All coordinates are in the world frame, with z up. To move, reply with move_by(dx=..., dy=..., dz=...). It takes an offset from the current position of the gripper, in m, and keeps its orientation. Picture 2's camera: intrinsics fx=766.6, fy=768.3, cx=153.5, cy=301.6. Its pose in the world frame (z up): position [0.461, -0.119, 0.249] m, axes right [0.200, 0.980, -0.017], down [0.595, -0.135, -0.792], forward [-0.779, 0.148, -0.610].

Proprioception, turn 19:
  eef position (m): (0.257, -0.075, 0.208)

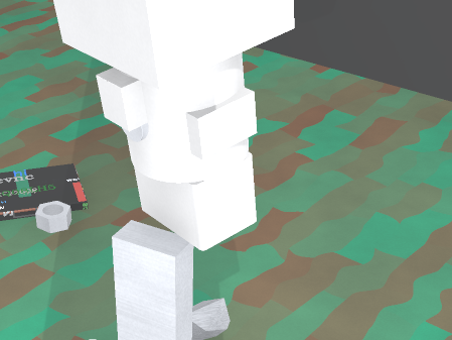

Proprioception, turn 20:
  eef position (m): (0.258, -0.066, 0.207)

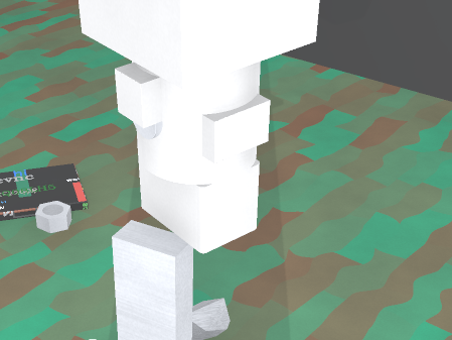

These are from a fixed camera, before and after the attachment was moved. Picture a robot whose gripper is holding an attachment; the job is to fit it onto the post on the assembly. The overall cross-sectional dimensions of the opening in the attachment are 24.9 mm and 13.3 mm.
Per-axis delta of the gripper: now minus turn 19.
(0.001, 0.009, -0.001)

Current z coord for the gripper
0.207

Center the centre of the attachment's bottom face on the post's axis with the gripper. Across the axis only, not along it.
move_by(dx=0.007, dy=-0.016, dz=0.000)

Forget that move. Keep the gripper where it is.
move_by(dx=0.000, dy=0.000, dz=0.000)
